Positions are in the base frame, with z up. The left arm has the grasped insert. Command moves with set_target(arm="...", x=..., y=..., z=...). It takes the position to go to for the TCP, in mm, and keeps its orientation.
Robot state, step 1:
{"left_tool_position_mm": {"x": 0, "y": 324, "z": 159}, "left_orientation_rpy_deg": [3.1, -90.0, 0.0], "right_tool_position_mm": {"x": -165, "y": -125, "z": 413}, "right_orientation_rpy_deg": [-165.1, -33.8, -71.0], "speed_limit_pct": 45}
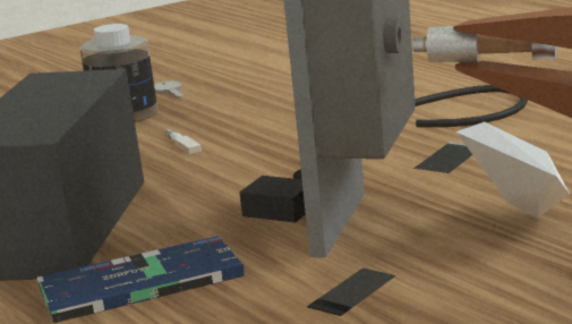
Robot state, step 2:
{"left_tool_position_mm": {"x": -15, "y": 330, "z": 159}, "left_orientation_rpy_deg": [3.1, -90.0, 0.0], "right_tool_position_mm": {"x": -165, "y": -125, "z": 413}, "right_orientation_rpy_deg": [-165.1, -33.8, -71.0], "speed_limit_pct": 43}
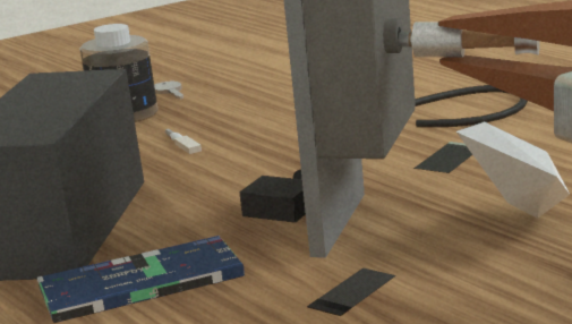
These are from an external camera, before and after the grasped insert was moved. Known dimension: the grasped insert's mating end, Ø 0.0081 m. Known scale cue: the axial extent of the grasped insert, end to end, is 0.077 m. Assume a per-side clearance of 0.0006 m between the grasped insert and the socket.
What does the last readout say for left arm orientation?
[3.1, -90.0, 0.0]
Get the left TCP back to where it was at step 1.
set_target(arm="left", x=0, y=324, z=159)
